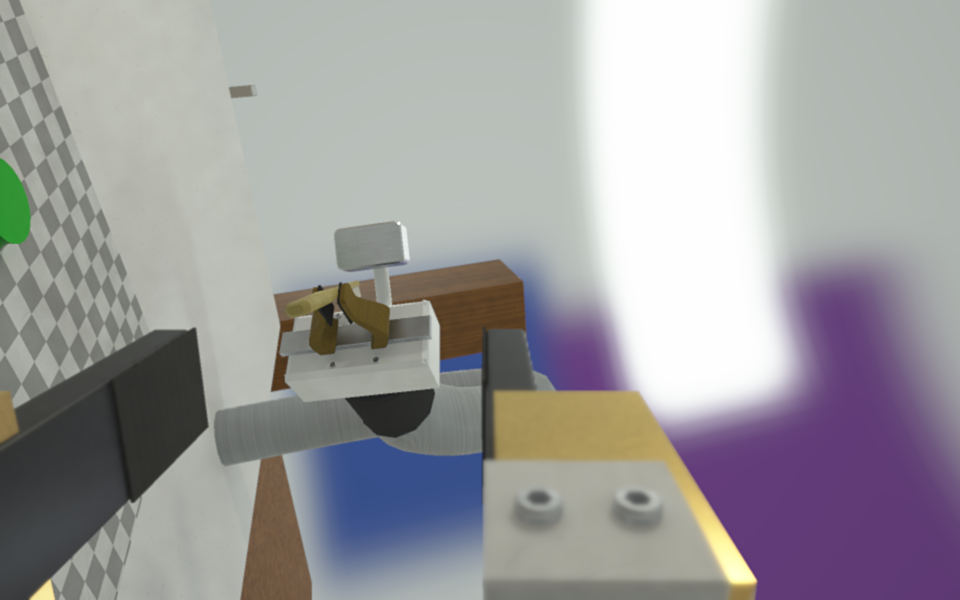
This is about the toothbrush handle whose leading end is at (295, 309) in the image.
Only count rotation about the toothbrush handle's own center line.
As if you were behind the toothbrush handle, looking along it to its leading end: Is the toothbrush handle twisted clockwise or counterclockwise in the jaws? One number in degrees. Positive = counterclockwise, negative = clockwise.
-5
